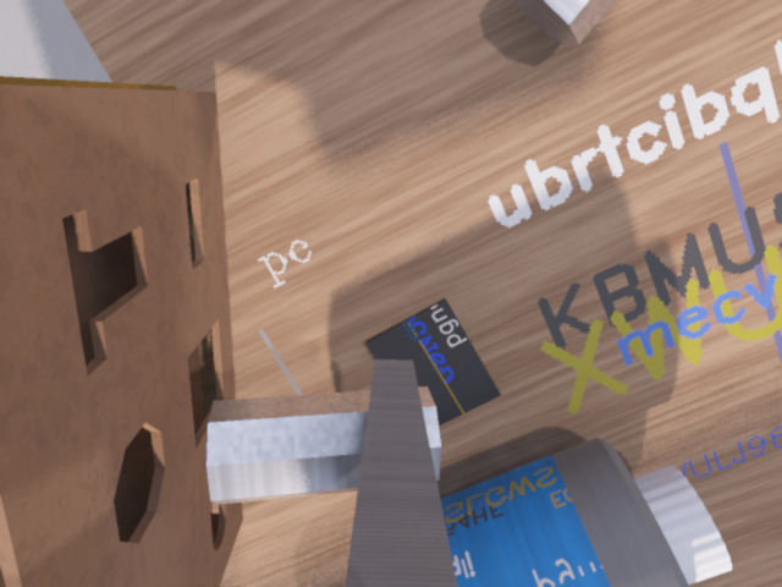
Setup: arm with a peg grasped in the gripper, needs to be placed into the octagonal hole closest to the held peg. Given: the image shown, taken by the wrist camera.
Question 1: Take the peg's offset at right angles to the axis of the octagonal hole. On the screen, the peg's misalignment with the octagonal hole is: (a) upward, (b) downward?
(a) upward
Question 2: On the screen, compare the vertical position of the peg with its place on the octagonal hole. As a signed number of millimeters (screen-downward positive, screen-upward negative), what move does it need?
+5.2 mm
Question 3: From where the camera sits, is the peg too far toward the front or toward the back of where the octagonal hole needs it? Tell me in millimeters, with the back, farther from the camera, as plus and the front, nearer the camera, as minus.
+6.7 mm
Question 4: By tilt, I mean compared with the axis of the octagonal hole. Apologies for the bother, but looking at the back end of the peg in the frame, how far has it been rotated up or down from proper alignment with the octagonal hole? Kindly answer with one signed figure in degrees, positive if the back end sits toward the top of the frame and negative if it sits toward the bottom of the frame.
+6°
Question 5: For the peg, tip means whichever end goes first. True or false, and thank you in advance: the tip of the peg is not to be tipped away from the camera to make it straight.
False
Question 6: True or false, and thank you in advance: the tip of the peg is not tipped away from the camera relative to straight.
True
